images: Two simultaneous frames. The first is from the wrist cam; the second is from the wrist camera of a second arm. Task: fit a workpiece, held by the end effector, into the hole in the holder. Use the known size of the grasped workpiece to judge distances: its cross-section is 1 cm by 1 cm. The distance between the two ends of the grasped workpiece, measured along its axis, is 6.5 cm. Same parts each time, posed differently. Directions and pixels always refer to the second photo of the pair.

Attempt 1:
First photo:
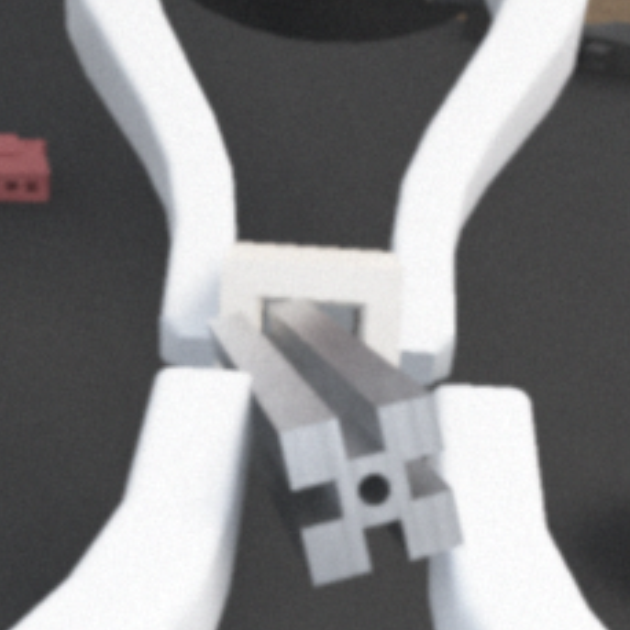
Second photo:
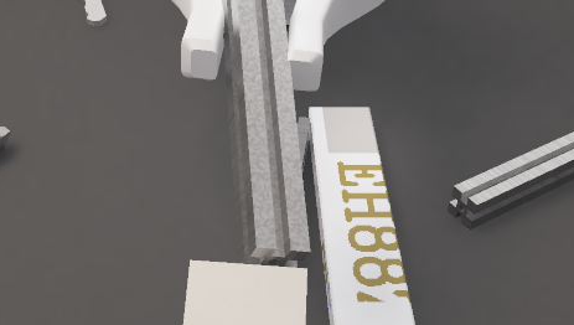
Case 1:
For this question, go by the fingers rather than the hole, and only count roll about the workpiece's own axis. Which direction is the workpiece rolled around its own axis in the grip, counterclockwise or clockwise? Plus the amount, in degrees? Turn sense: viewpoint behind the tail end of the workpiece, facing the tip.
16 degrees counterclockwise
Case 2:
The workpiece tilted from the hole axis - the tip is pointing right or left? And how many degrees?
7 degrees right
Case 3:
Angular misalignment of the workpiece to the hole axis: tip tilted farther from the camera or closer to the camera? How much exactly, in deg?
1 degree farther
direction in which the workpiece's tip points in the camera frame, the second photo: [0.08, 0.92, -0.38]

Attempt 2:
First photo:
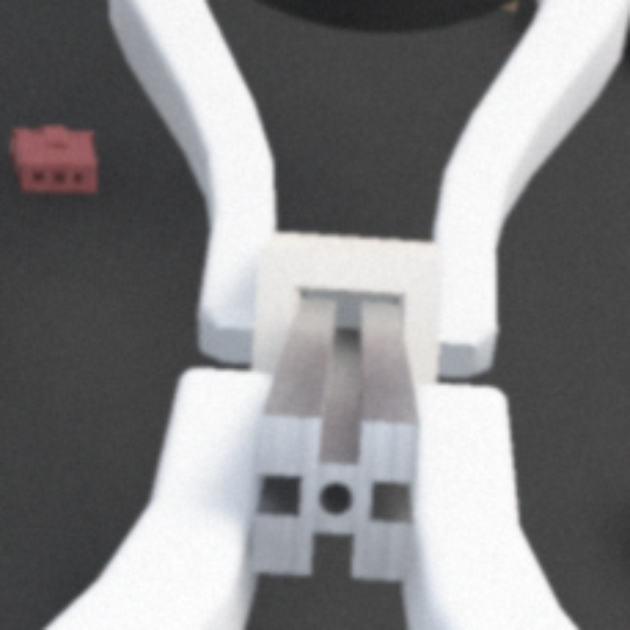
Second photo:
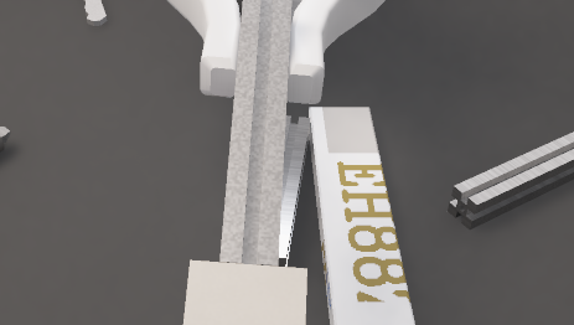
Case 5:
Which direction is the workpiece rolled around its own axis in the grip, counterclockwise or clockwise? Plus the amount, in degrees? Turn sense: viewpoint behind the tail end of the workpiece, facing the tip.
0 degrees
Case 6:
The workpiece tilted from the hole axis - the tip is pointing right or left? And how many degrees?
0 degrees
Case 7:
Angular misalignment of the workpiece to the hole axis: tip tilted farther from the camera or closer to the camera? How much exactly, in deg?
0 degrees
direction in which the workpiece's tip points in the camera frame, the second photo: [-0.04, 0.91, -0.41]
